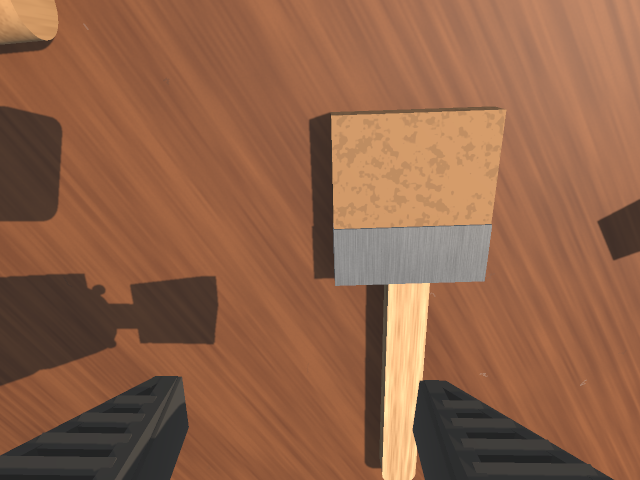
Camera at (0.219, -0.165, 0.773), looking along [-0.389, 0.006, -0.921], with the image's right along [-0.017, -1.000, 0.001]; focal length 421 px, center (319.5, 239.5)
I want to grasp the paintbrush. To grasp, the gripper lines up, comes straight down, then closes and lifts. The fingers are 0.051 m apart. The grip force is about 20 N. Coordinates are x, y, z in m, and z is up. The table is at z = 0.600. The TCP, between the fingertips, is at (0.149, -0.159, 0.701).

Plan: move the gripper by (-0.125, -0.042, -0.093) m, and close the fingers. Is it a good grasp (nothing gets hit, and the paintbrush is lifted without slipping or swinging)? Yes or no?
Yes
